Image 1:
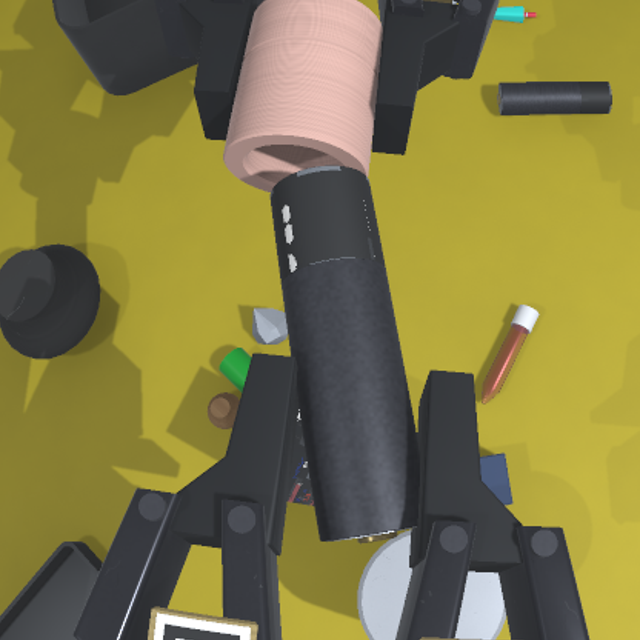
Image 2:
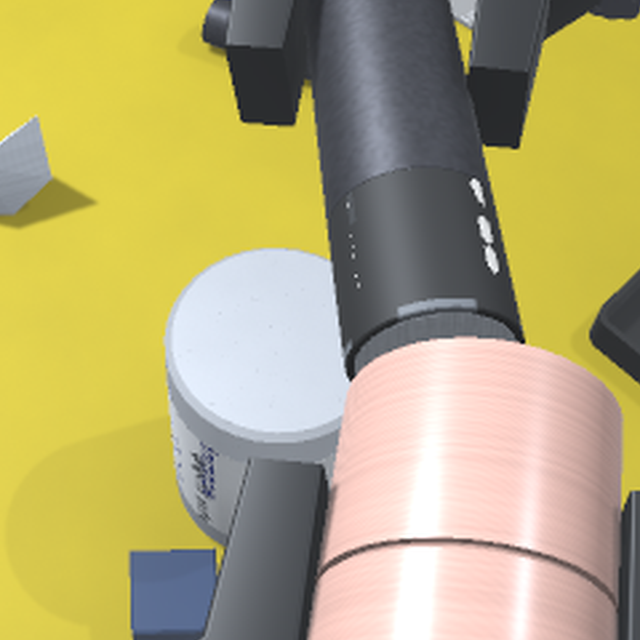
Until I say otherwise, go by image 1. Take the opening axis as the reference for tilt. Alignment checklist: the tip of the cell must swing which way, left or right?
right

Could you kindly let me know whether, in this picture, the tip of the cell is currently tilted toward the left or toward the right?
The tip is tilted toward the left.

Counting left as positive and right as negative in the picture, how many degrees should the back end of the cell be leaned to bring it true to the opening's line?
14°

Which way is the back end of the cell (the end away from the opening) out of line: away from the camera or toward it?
Toward it

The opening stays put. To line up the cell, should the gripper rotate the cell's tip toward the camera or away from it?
Rotate the tip 5° toward the camera.

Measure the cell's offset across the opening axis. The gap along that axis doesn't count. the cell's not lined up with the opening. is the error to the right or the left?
to the right

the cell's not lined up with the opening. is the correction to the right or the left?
to the left

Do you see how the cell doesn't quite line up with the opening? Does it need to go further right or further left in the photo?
It needs to go further left.

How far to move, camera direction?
3.2 mm away from the camera.

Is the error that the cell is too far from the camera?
No

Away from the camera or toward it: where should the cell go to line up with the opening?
Away from it
